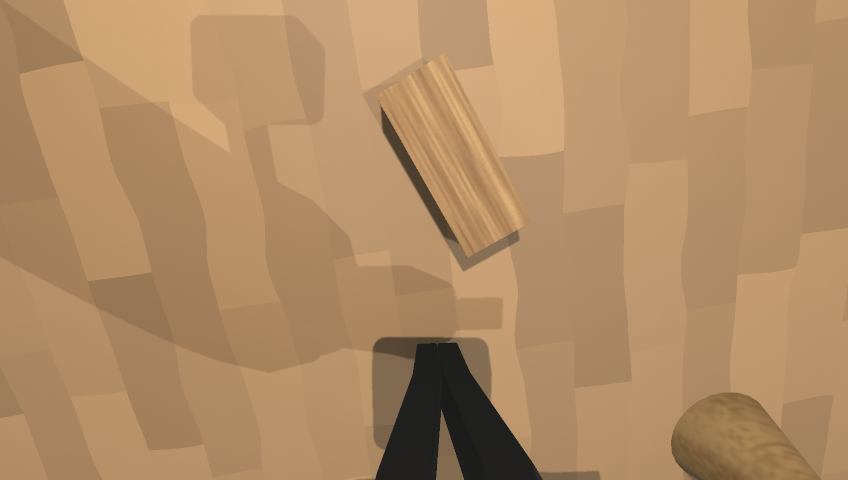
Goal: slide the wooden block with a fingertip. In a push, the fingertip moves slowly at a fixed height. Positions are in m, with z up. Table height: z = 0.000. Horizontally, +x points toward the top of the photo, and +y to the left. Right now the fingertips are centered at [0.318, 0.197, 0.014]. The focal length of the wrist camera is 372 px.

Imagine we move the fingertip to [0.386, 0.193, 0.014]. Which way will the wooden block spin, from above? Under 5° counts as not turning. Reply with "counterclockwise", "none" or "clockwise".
counterclockwise
